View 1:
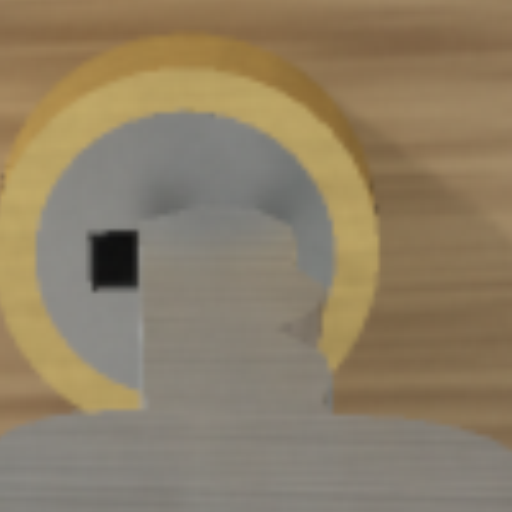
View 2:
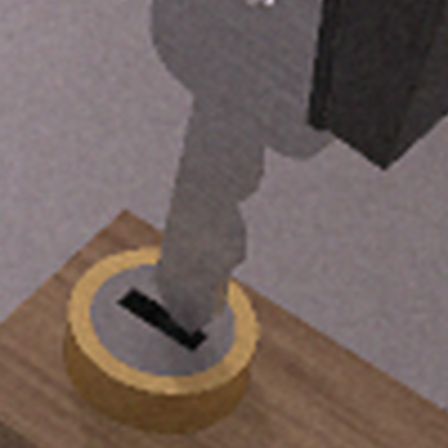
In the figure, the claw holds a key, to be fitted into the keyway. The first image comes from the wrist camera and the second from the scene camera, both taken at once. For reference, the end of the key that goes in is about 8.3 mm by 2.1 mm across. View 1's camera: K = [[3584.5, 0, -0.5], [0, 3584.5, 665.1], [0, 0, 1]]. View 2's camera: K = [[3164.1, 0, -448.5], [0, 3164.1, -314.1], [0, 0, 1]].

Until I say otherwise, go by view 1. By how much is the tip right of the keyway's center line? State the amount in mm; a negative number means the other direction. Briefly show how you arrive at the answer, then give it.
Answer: Tip at [225, 227], keyway at [184, 257]
Gap along the axis ≈ 0.2 mm
Pushed straight in, it lands at [225, 226]
Its miss has a component of 39.5 px right
Scale that way ≈ 21.19 px/mm
Offset = 39.5 / 21.19 = 1.9 mm
Answer: 1.9

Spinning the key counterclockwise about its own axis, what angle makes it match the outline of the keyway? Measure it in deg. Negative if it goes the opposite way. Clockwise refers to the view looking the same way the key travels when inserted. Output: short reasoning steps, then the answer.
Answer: Across its tip, its midline runs from [198, 227] to [251, 228]
Matched to the keyway, that would run from [198, 229] to [251, 226]
So it's rolled about 5° clockwise
Answer: 5

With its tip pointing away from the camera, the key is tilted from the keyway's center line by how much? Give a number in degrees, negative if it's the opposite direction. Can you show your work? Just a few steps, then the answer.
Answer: Tip at [225, 227]
30 mm back along its center line: [249, 450]
If it were straight, that would be at [223, 460]
The difference has a component of 11.0 px toward the camera
At about 23.63 px/mm, that's 11.0 / 23.63 = 0.5 mm
Its rear end leans asin(0.5 / 30) = 1° that way, so its tip points away from the camera
Answer: 1

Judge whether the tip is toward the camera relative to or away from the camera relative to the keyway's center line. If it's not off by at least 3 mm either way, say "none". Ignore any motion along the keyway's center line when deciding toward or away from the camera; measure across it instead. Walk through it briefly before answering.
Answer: View 1: tip at [225, 227], keyway at [184, 257]
View 2: tip at [188, 321], keyway at [162, 319]
Let g be the gap along the axis, d the offset away from view 1's camera, and s the offset to the right in view 1
s ≈ 1.9 mm
In view 1 it looks -1.4 mm out along the axis: 0.31 g + 0.95 d - 0.02 s = -1.4
In view 2 it looks 0.4 mm out along the axis: 0.66 g - 0.64 d - 0.4 s = 0.4
Solving: g = 0.3 mm, d = -1.5 mm
Answer: none

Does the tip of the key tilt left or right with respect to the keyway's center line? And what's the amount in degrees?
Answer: Left, 2°

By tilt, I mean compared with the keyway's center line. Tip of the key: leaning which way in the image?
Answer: Left
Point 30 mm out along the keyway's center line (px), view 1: [175, 494]
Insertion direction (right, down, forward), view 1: [0.06, -0.42, 0.91]
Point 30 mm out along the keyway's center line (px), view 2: [198, 105]
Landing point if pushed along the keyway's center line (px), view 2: [187, 322]
